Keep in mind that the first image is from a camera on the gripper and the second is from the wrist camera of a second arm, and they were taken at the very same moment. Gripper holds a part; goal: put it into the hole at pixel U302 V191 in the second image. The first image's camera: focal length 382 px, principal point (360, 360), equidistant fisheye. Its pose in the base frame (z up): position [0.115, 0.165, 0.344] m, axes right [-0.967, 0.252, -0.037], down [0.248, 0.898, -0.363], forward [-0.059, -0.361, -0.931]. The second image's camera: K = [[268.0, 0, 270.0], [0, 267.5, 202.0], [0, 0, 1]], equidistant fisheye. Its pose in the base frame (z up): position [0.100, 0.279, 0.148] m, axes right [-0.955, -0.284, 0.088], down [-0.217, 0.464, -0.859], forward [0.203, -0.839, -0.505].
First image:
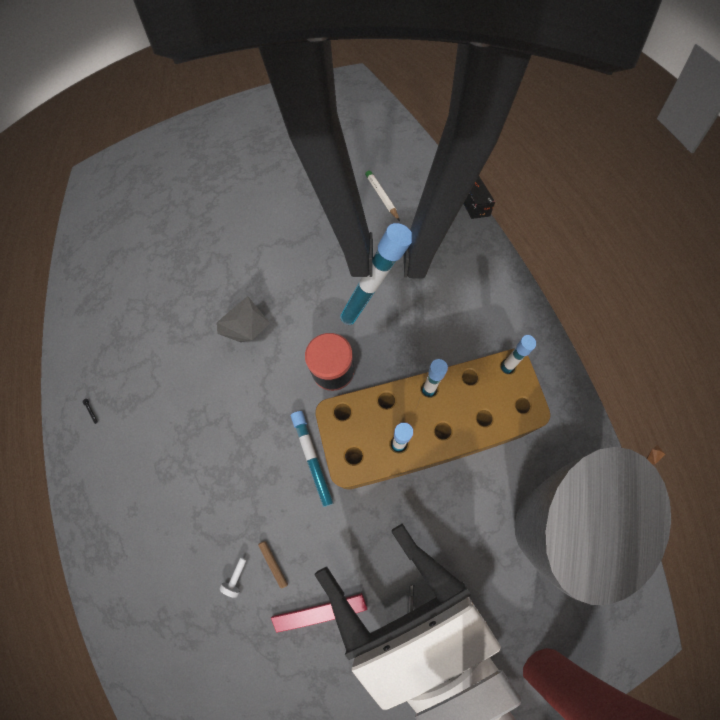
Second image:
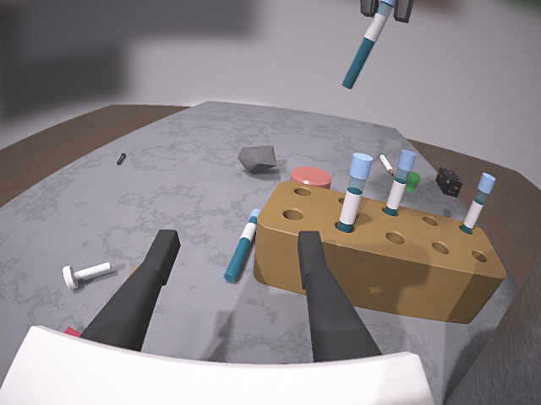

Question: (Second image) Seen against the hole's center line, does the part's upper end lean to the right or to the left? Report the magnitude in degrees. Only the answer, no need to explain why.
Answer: Right, 16°

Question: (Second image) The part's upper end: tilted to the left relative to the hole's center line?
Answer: No

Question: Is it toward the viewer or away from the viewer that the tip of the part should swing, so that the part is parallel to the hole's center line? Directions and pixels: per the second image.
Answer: Toward

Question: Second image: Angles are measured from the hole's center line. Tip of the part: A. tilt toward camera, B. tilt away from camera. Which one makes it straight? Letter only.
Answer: A

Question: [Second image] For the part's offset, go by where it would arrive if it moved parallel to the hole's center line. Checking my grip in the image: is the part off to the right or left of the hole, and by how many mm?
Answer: Right, 20.5 mm

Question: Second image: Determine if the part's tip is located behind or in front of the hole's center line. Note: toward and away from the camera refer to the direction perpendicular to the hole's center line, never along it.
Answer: Behind

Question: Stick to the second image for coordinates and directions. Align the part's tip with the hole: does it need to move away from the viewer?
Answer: No
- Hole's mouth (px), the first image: (342, 411)
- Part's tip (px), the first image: (347, 318)
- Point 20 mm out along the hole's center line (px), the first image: (340, 405)
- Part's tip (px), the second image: (346, 86)
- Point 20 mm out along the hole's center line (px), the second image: (306, 167)
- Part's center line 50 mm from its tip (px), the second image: (373, 32)
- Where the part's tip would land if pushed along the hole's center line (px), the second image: (329, 178)
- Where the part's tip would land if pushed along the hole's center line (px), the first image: (354, 365)
